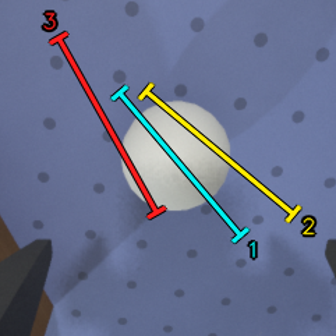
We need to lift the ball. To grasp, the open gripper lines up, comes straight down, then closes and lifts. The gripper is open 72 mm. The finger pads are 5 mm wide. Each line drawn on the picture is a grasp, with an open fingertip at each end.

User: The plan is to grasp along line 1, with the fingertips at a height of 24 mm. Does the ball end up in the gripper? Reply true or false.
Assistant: true
